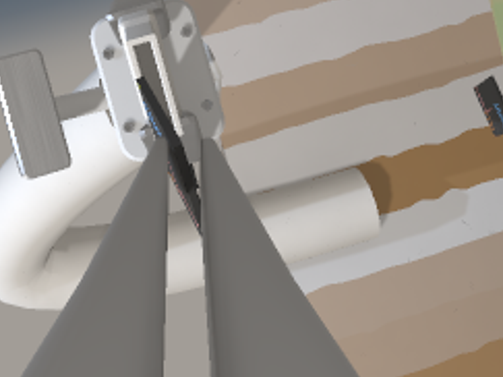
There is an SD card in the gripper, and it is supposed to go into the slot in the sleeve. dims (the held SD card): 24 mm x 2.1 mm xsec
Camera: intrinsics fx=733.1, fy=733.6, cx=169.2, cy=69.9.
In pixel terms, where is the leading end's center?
(153, 119)
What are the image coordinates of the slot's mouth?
(155, 89)
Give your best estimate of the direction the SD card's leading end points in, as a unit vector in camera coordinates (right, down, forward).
[-0.27, -0.41, 0.87]
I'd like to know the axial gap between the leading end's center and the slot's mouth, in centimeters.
2.0
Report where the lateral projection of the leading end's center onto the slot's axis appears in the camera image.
(161, 116)
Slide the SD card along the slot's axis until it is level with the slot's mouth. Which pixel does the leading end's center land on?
(147, 91)
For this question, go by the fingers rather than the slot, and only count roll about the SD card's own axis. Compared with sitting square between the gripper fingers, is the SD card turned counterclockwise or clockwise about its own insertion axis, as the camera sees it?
Counterclockwise
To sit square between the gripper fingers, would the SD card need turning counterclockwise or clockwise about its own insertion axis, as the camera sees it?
Clockwise
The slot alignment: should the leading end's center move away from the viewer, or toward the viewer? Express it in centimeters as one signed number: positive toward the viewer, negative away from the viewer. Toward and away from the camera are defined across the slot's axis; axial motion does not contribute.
0.0
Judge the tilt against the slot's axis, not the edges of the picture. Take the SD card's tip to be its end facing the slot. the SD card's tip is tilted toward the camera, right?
yes
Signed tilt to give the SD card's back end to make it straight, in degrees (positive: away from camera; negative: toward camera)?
-9°
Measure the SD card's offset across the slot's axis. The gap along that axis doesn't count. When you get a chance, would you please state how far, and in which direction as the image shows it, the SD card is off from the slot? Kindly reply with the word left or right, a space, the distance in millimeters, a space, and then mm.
left 2 mm
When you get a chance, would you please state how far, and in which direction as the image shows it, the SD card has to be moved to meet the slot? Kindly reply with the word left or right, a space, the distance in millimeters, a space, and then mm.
right 2 mm
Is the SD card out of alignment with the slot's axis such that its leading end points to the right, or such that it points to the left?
Left
